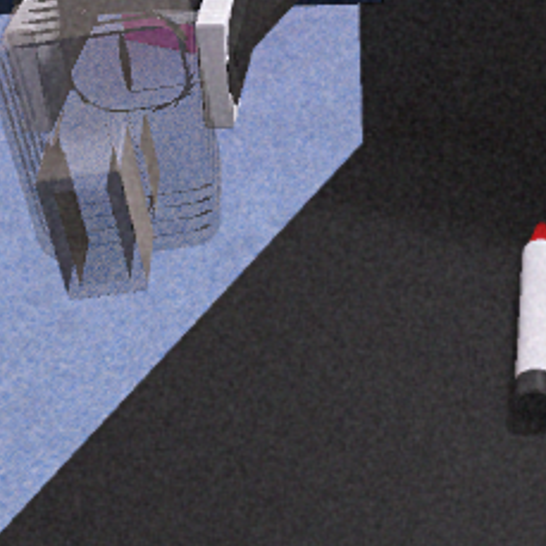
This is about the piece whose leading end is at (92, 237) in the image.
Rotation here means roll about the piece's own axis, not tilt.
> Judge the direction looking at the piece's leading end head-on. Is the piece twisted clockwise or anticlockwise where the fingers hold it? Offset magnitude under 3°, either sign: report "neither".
anticlockwise
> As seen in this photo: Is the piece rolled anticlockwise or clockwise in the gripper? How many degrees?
anticlockwise, 4.7°
